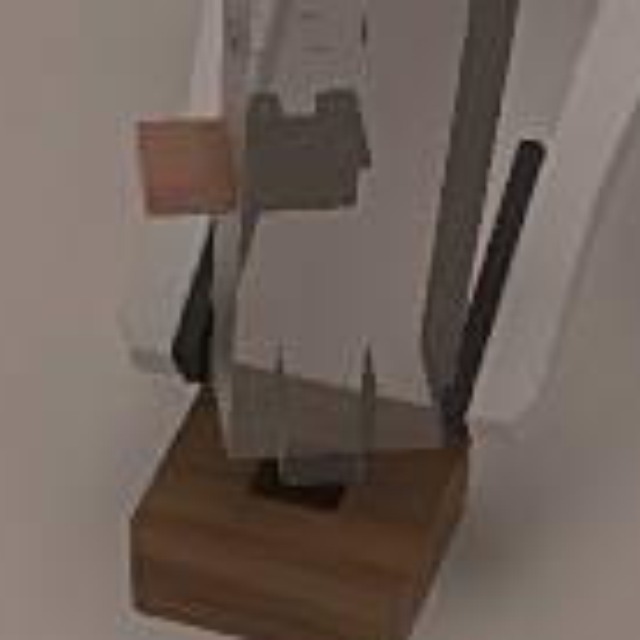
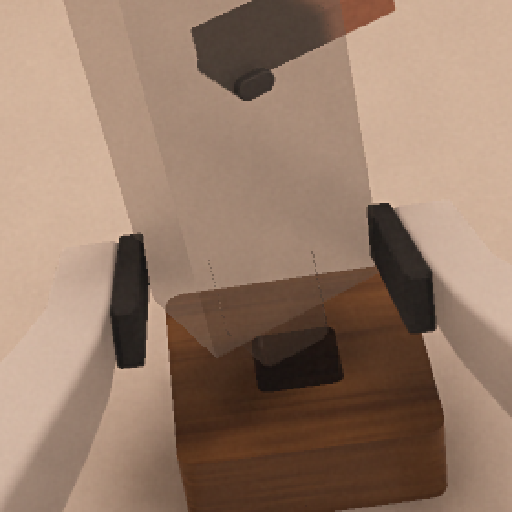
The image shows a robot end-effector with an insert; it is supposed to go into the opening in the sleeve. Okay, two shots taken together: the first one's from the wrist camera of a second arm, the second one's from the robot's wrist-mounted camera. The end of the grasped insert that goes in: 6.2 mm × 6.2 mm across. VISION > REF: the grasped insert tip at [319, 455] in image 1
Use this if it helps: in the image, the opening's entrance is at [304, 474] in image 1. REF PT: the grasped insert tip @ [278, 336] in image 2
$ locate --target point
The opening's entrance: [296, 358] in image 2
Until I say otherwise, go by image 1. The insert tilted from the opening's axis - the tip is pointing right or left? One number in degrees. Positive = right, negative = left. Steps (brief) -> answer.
Tip at [319, 455]
30 mm back along its center line: [357, 92]
If it were straight, that would be at [333, 63]
The difference has a component of 24.1 px right
At about 16.19 px/mm, that's 24.1 / 16.19 = 1.5 mm
Its top leans asin(1.5 / 30) = 3° that way, so its tip points left
So: -3
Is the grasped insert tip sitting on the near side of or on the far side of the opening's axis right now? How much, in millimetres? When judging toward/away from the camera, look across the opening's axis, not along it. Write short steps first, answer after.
Image 1: tip at [319, 455], opening at [304, 474]
Image 2: tip at [278, 336], opening at [296, 358]
Let g be the gap along the axis, d the offset away from image 1's camera, and s the offset to the right in image 1
s ≈ 1.0 mm
In image 1 it looks 1.3 mm out along the axis: 0.77 g + 0.64 d = 1.3
In image 2 it looks 1.9 mm out along the axis: 0.74 g - 0.64 d - 0.21 s = 1.9
Solving: g = 2.3 mm, d = -0.7 mm
So: 0.7 mm to the near side
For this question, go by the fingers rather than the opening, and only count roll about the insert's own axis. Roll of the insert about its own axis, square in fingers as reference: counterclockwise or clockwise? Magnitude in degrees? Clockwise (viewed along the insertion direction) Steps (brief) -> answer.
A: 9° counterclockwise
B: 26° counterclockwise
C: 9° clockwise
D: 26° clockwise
Across its tip, its midline runs from [280, 457] to [357, 452]
Square in the fingers, that would run from [282, 444] to [356, 465]
So it's rolled about 26° counterclockwise
So: B
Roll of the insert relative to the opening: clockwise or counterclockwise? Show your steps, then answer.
Across its tip, its midline runs from [280, 457] to [357, 452]
Matched to the opening, that would run from [282, 444] to [356, 465]
So it's rolled about 27° counterclockwise
So: counterclockwise
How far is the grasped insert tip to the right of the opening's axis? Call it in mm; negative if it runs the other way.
1.0
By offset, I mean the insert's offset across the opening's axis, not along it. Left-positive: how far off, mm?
-1.0 mm
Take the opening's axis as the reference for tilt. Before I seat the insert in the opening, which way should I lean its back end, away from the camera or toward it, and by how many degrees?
Away from the camera, by 5 degrees.
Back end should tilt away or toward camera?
away
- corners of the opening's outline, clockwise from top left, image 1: [274, 434], [363, 455], [334, 515], [244, 493]
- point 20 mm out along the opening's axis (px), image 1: [311, 229]
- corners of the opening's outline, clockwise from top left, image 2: [250, 337], [333, 325], [345, 381], [258, 393]
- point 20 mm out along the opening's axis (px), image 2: [270, 152]
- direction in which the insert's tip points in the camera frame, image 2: [0.23, 0.79, 0.57]
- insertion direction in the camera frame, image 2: [0.15, 0.76, 0.63]
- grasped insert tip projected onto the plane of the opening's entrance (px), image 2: [281, 358]
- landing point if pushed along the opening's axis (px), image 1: [318, 481]
